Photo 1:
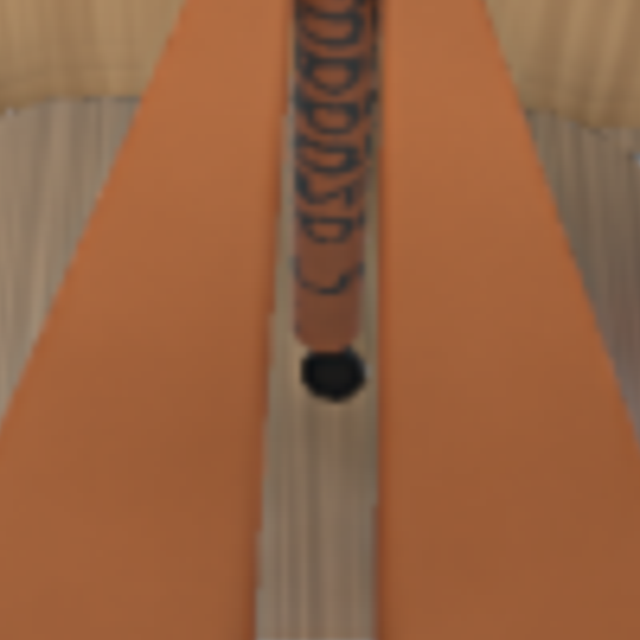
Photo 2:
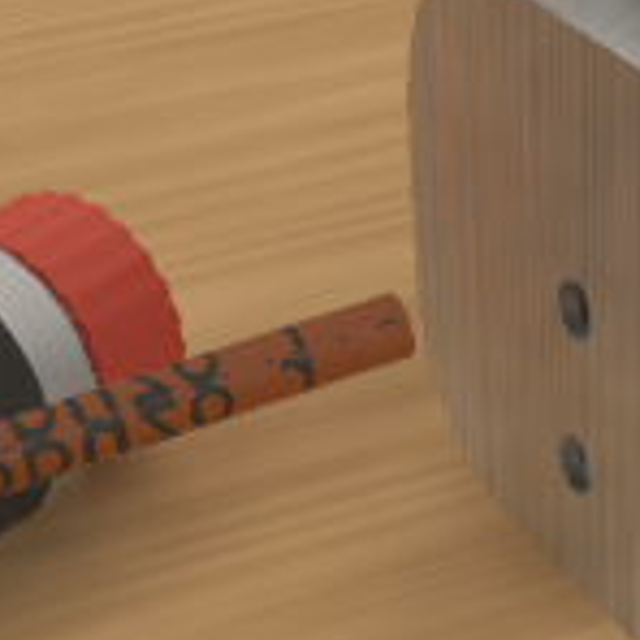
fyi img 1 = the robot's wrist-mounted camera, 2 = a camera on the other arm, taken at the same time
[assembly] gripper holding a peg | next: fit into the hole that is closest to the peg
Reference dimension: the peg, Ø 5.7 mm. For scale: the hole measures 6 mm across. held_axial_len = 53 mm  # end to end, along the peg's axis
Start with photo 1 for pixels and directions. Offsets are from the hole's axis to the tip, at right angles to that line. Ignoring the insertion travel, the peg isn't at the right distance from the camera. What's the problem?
It's too close to the camera.
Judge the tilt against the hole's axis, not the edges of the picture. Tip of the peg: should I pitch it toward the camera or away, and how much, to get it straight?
Away, 4°
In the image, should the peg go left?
No
